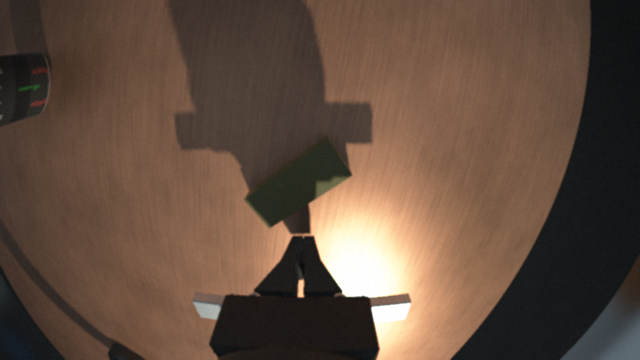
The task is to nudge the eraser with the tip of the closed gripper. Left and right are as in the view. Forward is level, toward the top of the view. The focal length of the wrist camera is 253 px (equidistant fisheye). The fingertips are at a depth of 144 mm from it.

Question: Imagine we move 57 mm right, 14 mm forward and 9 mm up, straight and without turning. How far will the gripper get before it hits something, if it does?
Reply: All the way

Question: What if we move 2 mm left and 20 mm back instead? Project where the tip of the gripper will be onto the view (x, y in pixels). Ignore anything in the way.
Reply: [301, 269]
